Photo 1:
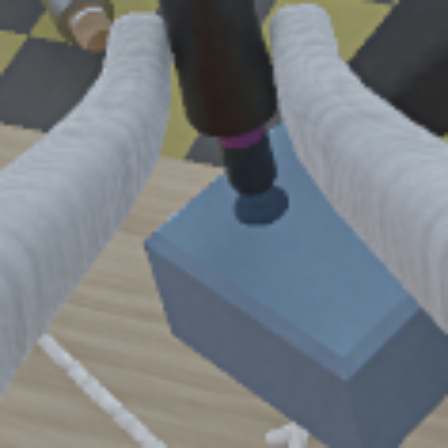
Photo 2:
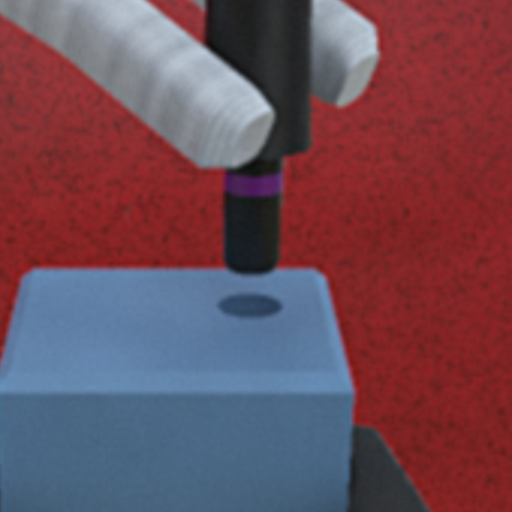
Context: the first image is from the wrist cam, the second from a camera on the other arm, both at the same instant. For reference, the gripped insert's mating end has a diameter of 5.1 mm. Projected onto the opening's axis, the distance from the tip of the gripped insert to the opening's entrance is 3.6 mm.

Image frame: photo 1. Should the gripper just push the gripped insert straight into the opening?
Yes. It's lined up and straight, so guide it straight in.
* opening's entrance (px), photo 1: [261, 205]
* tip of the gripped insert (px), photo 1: [254, 180]
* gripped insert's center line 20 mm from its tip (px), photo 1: [215, 36]
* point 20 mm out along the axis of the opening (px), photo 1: [224, 63]
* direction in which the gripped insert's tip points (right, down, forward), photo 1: [0.18, 0.81, 0.57]
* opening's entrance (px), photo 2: [249, 305]
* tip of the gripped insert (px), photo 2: [251, 267]
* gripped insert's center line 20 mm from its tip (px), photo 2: [257, 38]
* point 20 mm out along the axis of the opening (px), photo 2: [255, 82]
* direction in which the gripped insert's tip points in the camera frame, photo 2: [-0.01, 0.90, 0.44]
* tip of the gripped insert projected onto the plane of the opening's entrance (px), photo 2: [250, 305]
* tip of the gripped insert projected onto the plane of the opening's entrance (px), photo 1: [260, 205]

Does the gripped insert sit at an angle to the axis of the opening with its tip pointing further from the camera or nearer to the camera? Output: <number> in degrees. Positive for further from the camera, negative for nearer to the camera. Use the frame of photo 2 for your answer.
0

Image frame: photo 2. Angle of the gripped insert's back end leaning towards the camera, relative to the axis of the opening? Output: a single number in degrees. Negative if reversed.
0
